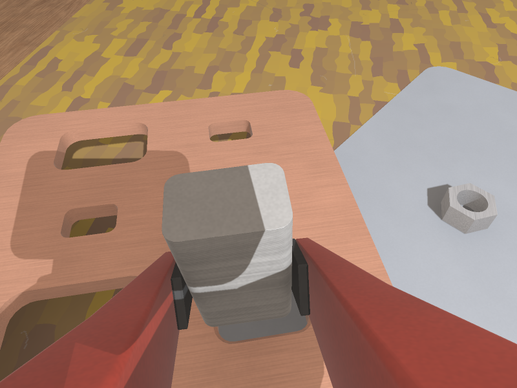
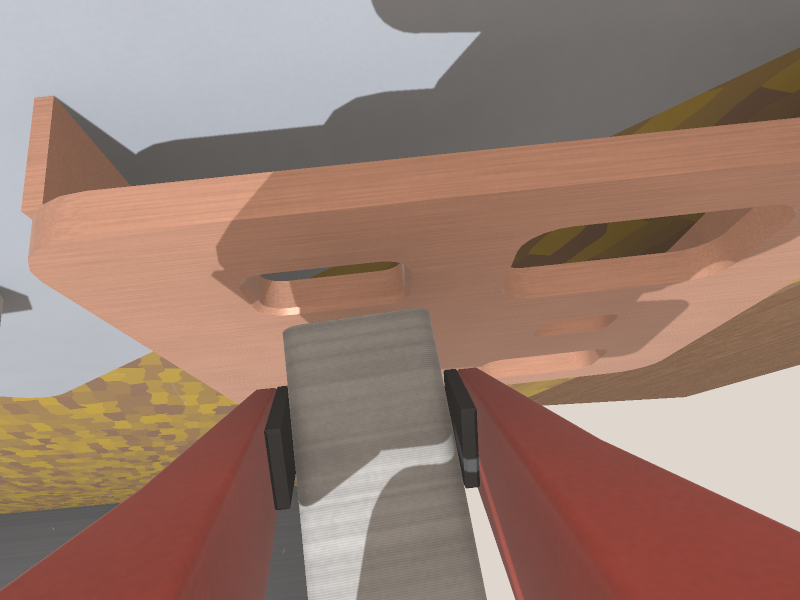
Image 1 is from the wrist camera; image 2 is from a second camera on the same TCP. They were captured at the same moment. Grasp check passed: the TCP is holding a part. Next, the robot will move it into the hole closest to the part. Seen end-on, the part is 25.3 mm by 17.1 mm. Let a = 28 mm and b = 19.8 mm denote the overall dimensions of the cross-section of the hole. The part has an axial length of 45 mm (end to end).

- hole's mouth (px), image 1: (260, 303)
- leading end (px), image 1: (245, 293)
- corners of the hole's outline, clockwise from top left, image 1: (213, 282), (297, 269), (312, 327), (218, 342)
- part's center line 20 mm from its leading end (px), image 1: (238, 260)
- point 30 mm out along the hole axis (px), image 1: (259, 249)
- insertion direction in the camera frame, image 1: [0.01, 0.67, 0.74]
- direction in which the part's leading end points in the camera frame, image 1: [0.06, 0.62, 0.78]
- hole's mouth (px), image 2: (329, 290)
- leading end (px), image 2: (358, 333)
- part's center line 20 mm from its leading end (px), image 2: (374, 445)
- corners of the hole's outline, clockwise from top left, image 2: (239, 279), (404, 261), (405, 300), (266, 315)
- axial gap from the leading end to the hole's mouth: 8.9 mm
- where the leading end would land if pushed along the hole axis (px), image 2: (354, 287)
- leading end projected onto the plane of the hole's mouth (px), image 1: (246, 307)
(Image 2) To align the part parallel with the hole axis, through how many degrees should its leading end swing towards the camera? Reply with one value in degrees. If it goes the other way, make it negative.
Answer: +3.3
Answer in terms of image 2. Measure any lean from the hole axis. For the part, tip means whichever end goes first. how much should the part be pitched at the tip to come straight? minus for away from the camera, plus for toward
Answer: +3.3°
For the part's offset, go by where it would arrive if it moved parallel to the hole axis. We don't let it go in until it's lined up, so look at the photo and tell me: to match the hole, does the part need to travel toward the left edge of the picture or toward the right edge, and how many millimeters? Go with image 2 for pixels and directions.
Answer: Toward the left edge, 4.5 mm
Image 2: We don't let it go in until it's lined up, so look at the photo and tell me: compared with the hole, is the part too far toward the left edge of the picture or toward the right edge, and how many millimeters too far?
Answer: Toward the right edge, 4.5 mm
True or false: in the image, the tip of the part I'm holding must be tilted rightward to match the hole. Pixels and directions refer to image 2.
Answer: True
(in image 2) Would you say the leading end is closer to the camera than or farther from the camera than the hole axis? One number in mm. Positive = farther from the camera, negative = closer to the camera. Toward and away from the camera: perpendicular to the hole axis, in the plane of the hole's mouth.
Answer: -0.8
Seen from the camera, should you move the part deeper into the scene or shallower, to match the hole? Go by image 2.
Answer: Deeper
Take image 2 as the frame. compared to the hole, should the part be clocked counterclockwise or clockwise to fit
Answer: counterclockwise
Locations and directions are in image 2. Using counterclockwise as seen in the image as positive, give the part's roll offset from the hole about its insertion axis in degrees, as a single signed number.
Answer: -2.7
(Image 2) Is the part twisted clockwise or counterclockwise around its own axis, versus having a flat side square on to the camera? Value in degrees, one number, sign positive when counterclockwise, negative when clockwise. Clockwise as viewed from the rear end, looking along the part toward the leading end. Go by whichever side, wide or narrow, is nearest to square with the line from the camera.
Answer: -0.5
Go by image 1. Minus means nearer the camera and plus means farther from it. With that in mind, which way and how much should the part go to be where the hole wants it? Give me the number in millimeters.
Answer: +0.9 mm
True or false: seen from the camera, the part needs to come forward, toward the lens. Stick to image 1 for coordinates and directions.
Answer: False
